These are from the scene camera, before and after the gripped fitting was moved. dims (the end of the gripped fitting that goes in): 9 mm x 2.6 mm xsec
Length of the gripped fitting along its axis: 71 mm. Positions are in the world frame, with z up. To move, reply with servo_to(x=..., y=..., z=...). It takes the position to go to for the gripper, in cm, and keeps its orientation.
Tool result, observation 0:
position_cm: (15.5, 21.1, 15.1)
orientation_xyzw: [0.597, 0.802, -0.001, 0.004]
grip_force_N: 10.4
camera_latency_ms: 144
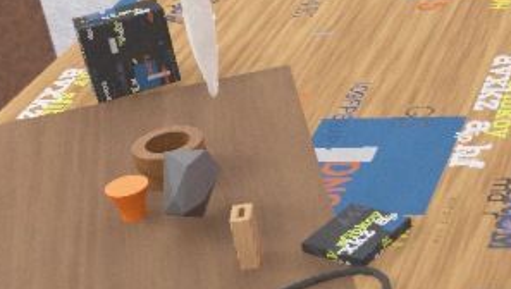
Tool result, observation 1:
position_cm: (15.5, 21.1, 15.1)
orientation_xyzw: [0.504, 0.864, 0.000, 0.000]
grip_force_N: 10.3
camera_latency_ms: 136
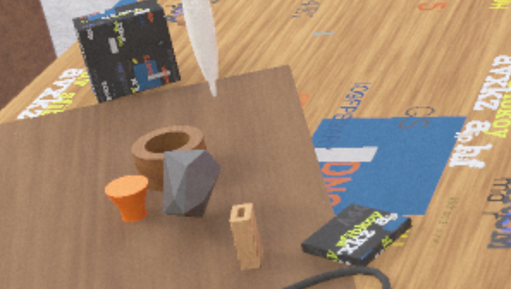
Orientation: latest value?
[0.504, 0.864, 0.000, 0.000]

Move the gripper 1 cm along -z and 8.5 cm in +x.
servo_to(x=24.0, y=21.1, z=14.1)
